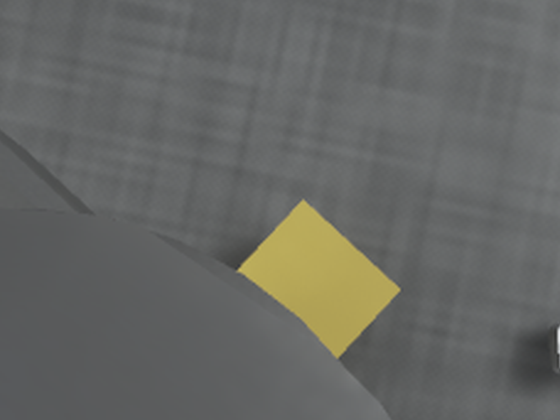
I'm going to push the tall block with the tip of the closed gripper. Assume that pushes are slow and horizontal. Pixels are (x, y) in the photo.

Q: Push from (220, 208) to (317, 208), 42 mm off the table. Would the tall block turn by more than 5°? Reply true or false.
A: true
